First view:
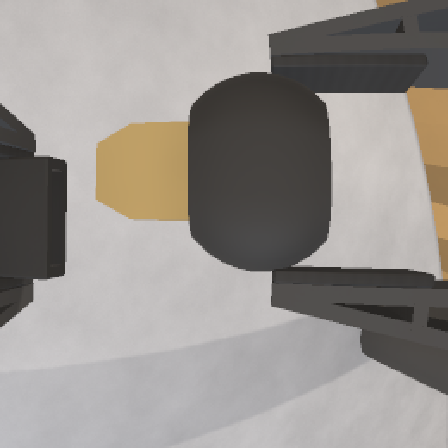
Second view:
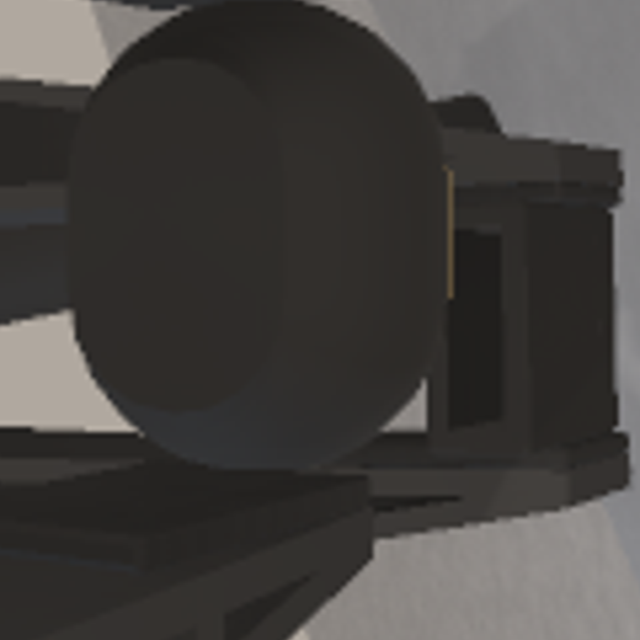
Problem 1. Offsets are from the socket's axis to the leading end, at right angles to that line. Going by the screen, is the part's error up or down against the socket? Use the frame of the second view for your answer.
The error is up on the screen.

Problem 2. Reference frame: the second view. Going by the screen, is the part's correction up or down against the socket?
The correction is down on the screen.
